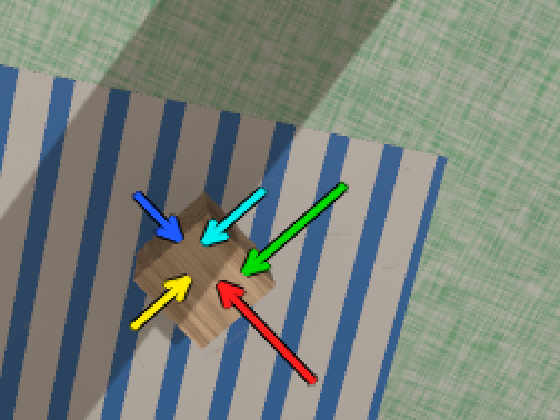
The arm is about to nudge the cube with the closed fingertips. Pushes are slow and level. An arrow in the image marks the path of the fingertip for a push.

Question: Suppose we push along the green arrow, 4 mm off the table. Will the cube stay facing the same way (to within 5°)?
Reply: No
